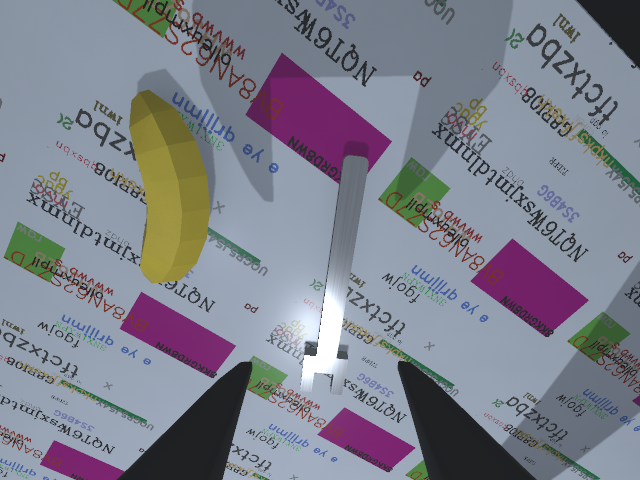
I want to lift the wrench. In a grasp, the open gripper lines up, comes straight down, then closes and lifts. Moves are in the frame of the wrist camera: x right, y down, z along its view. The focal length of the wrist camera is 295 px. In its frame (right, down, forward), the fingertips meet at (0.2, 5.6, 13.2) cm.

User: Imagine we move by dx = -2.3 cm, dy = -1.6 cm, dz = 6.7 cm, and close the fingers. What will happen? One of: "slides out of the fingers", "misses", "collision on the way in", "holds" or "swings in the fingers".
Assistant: collision on the way in

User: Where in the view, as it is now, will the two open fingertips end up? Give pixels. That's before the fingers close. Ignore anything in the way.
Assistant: (241, 300) and (338, 299)

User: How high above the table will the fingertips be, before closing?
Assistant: 0.4 cm

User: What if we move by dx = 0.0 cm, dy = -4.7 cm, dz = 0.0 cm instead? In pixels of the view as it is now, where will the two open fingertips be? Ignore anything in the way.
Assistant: (252, 261) and (397, 260)

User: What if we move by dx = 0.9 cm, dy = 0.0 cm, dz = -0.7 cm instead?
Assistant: (269, 372) and (423, 372)

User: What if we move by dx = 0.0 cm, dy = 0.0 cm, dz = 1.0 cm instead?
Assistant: (257, 355) and (392, 355)

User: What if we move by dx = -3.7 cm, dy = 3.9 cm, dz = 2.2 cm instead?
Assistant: (191, 421) and (315, 422)
